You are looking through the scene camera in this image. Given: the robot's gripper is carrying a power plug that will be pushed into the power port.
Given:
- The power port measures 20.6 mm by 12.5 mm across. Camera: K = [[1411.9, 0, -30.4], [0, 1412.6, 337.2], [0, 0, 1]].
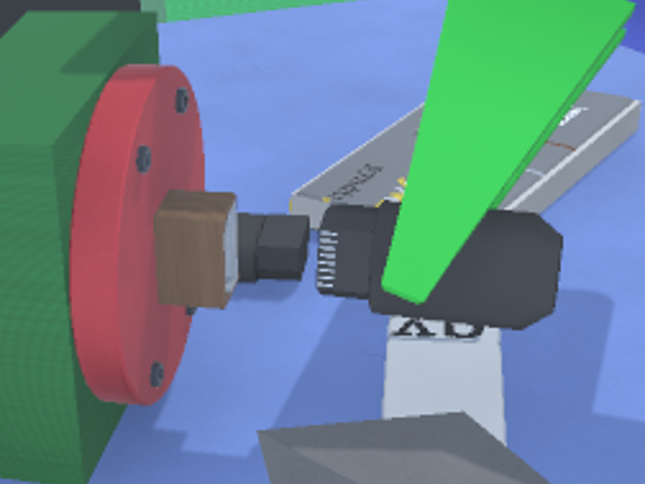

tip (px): (323, 251)
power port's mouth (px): (231, 251)
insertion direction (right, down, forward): [-0.92, -0.09, 0.37]
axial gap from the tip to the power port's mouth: 20 mm
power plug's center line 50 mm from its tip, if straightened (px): (557, 267)
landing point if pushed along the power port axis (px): (237, 245)
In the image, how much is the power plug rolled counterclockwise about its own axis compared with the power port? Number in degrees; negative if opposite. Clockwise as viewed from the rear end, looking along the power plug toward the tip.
-12
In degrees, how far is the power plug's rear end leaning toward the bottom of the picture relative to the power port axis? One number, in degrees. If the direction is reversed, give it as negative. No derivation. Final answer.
2
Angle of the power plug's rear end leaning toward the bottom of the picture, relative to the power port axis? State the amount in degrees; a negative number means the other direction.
2
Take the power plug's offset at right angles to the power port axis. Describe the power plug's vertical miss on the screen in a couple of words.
Too far up
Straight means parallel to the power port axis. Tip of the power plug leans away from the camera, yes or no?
Yes
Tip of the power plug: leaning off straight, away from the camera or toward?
Away
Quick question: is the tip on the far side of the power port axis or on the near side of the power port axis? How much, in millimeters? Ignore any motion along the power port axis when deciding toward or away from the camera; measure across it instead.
Unclear from this view: probably between 1 mm to the near side and 12 mm to the far side. A closer look or another angle would help.
